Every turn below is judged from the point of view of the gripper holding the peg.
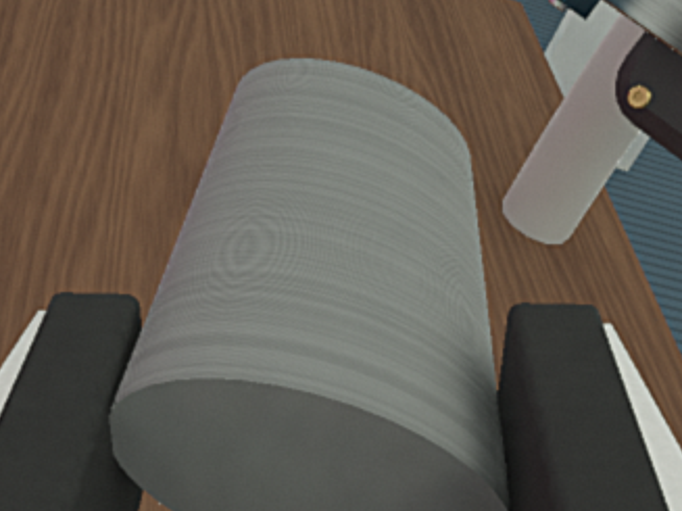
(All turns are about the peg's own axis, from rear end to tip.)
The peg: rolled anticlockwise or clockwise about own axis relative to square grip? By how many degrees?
clockwise, 20°
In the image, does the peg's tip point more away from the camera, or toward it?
away
